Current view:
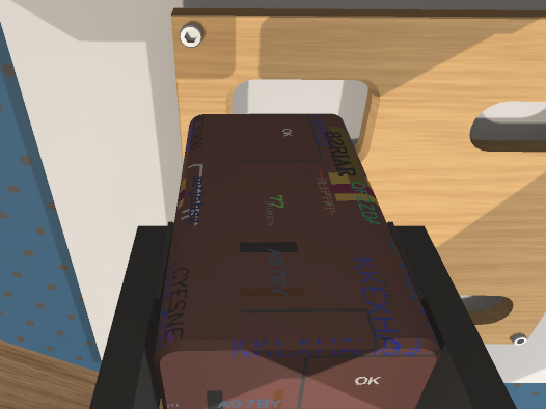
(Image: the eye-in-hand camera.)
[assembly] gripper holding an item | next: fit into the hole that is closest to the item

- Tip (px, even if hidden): (265, 154)
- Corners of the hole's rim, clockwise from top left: (231, 81), (377, 82), (360, 165), (231, 164)
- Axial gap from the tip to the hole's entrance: 30.9 mm
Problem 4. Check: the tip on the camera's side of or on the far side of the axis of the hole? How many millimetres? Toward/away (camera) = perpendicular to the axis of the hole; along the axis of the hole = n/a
11.3 mm to the camera's side
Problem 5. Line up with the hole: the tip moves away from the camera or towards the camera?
Away
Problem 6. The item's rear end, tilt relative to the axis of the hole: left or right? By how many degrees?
1° right
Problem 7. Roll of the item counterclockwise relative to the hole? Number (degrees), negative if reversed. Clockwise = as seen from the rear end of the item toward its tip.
0
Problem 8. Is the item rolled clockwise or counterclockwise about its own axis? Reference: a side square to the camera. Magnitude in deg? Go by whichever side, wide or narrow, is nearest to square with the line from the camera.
8° clockwise
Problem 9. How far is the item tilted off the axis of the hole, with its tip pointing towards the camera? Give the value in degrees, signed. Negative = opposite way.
0
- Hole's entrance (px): (300, 126)
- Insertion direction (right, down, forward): [0.00, -0.59, 0.81]
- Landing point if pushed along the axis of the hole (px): (260, 102)
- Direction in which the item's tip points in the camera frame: [-0.01, -0.59, 0.81]
